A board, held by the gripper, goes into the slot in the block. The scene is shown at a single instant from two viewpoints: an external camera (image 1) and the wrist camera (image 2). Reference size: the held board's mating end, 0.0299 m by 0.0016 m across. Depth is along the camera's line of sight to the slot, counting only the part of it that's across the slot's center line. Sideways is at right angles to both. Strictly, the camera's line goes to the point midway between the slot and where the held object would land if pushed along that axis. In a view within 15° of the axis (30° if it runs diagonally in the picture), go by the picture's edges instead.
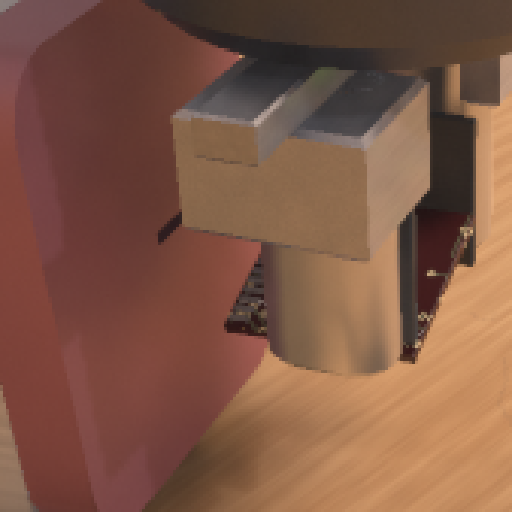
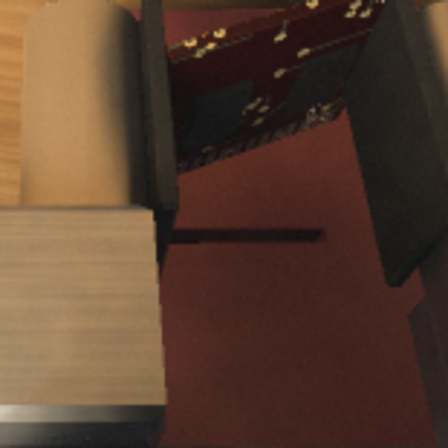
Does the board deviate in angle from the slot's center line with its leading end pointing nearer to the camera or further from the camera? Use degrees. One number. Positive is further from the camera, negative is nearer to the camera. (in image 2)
-1.5
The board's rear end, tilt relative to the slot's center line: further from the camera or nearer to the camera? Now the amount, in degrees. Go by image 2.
1.5 degrees further
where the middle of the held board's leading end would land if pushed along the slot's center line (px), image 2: (227, 179)
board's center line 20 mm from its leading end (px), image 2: (270, 73)
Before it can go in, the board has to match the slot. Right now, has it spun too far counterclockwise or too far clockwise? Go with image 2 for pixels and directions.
counterclockwise
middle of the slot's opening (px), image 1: (199, 198)
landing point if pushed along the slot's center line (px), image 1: (201, 252)
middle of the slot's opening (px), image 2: (217, 235)
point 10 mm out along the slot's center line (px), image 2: (227, 209)
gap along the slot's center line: 10 mm
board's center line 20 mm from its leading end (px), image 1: (371, 276)
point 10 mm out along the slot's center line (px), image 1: (256, 204)
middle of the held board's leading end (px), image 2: (238, 148)
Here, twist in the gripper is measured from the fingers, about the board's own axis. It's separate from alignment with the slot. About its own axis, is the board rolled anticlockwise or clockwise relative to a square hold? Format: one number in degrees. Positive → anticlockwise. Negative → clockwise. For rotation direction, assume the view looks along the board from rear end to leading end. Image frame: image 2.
21.0
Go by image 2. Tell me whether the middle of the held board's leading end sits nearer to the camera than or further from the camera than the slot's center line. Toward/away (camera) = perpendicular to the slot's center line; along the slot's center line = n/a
further
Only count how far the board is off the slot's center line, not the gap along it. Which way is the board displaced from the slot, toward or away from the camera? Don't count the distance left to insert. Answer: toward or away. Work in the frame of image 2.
away
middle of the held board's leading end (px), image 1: (259, 259)
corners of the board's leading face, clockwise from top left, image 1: (291, 189), (293, 196), (225, 332), (222, 325)
